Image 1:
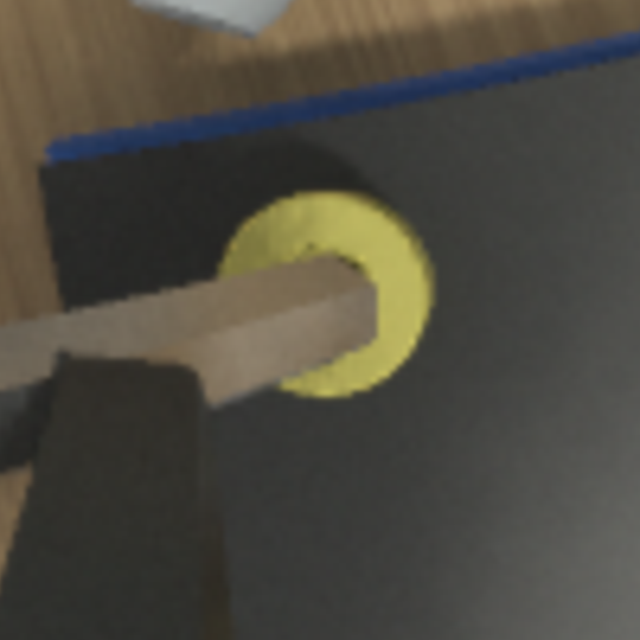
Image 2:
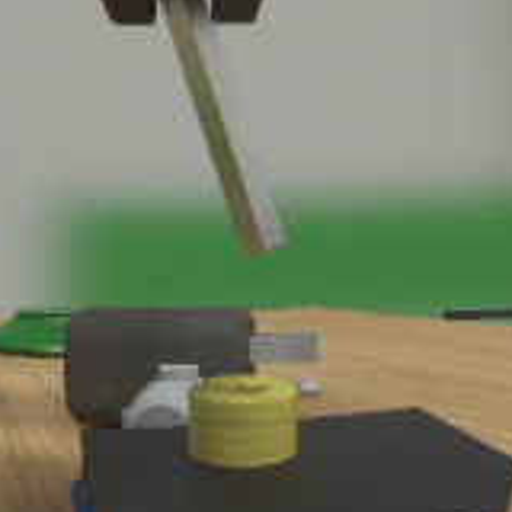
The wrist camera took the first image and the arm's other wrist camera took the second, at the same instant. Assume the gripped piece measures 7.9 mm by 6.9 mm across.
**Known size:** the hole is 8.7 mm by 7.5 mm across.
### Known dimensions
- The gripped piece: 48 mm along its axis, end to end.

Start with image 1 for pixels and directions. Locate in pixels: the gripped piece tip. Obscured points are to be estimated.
(332, 307)
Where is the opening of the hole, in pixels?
(320, 295)
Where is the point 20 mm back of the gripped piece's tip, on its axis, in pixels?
(185, 353)
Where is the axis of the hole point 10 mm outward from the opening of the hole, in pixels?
(304, 306)
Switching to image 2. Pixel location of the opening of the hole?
(242, 386)
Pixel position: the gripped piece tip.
(264, 248)
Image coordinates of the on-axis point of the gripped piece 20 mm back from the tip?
(224, 127)
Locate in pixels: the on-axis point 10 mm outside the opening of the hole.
(242, 325)
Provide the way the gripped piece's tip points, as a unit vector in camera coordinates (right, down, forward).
[0.31, 0.95, -0.04]
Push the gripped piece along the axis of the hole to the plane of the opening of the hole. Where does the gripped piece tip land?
(264, 385)
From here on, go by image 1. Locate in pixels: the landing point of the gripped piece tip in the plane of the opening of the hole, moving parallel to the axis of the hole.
(363, 283)
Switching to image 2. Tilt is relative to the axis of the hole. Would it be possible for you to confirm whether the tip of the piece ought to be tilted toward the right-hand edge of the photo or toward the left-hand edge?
It ought to be tilted toward the left-hand edge.
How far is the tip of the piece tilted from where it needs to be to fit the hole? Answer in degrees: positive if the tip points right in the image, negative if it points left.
+18°
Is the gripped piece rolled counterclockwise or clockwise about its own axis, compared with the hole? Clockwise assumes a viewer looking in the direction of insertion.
Clockwise
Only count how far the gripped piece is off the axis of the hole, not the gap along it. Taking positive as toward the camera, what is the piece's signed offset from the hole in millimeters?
-1 mm
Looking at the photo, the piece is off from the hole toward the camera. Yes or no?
No
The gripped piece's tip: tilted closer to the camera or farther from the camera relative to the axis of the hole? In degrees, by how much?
5° farther
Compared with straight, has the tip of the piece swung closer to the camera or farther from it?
farther
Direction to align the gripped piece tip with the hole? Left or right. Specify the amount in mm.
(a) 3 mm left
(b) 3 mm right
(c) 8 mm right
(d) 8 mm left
a
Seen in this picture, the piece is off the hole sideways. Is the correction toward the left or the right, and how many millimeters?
Toward the left, 3 mm
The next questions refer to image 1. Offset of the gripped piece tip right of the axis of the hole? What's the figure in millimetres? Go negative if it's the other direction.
+4
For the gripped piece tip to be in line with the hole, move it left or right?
Left
